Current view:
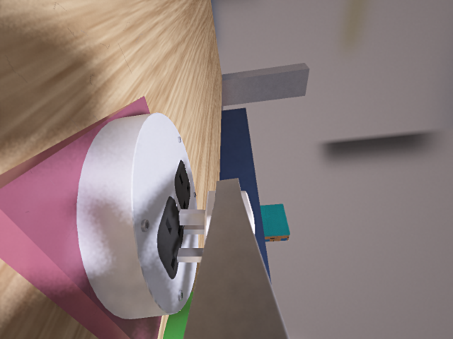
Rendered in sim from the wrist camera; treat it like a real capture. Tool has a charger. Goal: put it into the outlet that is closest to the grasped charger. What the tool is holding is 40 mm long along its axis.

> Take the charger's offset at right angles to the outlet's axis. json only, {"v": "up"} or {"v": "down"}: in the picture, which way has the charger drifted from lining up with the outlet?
{"v": "up"}

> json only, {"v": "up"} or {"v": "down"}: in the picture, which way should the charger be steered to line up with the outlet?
{"v": "down"}

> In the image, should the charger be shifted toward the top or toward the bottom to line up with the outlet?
Toward the bottom

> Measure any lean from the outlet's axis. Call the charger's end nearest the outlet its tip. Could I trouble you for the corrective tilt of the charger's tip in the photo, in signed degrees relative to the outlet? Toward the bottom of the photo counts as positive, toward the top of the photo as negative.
+7°

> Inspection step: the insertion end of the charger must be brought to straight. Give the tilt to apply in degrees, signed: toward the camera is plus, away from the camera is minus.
-7°
